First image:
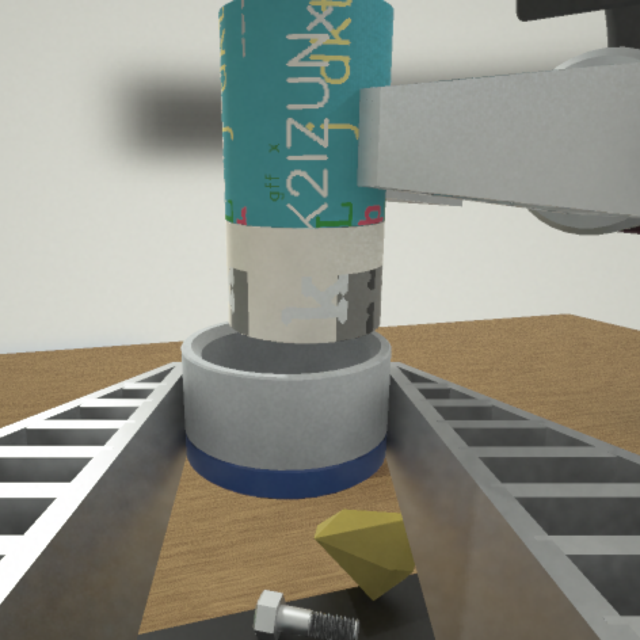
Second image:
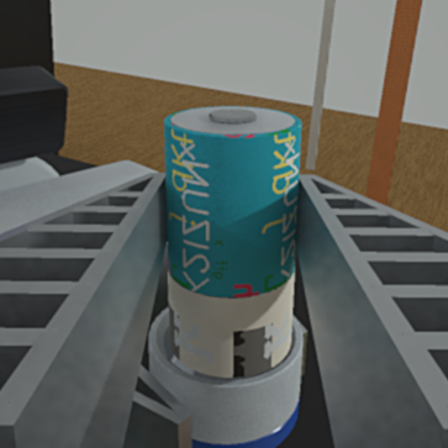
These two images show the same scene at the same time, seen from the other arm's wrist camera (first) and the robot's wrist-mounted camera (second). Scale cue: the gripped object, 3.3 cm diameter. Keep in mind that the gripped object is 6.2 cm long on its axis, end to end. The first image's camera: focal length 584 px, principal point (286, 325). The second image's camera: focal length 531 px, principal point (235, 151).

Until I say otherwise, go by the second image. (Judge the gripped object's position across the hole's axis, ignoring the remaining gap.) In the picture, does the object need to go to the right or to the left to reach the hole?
It needs to go to the left.
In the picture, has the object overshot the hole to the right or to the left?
It has overshot to the right.
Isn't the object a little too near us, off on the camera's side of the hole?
Yes
